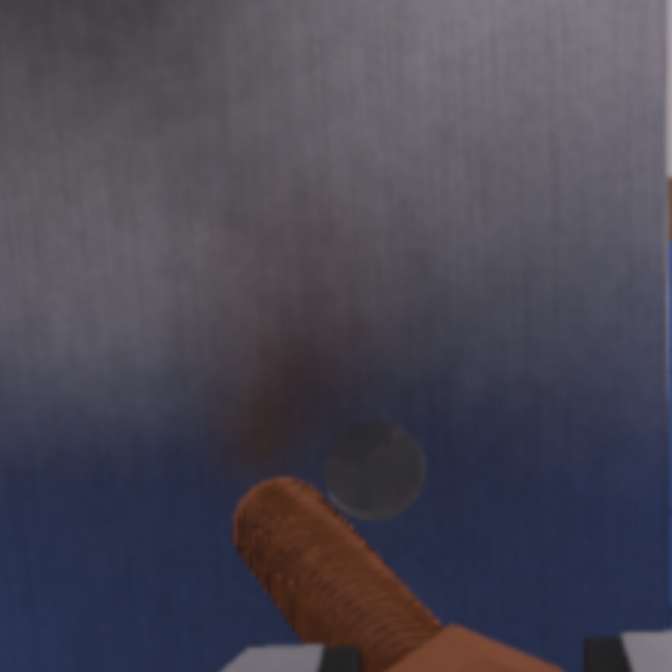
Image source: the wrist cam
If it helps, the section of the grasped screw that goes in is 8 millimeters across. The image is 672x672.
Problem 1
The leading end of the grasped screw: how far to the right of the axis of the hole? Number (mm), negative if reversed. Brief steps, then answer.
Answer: Tip at [280, 524], hole at [375, 471]
Gap along the axis ≈ 13.1 mm
Pushed straight in, it lands at [269, 480]
Its miss has a component of 102.9 px to the left
Scale that way ≈ 12.05 px/mm
Offset = 102.9 / 12.05 = 8.5 mm
=> -8.5

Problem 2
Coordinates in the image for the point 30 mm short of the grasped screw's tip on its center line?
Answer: [384, 652]

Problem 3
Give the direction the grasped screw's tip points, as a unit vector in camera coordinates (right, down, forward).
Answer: [-0.24, -0.30, 0.92]

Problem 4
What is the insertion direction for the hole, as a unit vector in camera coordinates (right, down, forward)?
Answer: [-0.09, -0.31, 0.95]

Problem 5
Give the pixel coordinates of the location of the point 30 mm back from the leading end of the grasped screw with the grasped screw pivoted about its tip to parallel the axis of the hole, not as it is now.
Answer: [316, 658]
